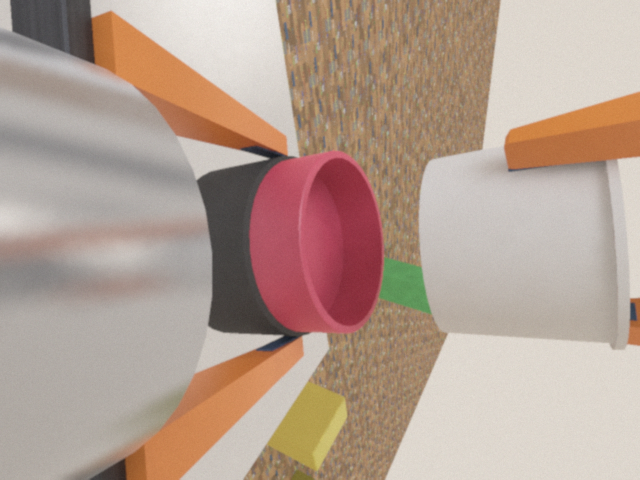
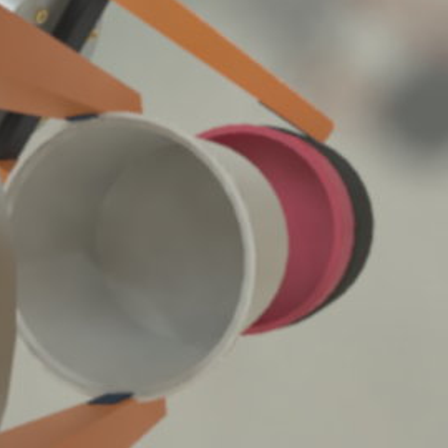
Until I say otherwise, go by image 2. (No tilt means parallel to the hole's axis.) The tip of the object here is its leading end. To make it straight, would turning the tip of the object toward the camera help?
Yes
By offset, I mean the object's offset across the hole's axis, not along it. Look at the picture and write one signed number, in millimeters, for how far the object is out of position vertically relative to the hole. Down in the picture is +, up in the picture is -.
+1.7 mm
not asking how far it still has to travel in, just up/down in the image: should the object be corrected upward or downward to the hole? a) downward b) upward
b
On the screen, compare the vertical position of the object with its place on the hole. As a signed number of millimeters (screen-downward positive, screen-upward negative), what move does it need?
-1.7 mm
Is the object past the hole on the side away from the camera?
Yes
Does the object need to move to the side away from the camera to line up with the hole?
No
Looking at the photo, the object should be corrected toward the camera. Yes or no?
Yes
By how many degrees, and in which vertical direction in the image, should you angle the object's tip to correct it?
2° down
